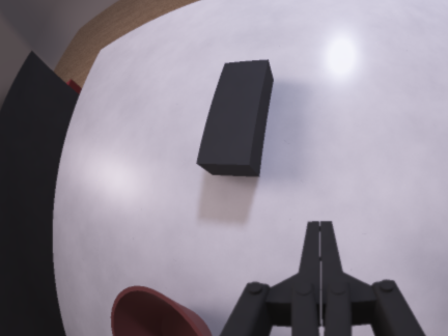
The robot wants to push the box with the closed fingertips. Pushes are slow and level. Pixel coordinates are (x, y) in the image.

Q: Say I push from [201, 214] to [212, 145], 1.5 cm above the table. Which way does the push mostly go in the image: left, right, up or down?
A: up

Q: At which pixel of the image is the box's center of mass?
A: [239, 114]

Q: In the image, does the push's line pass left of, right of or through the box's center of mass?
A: Left of it

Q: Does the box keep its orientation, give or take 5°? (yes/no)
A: no
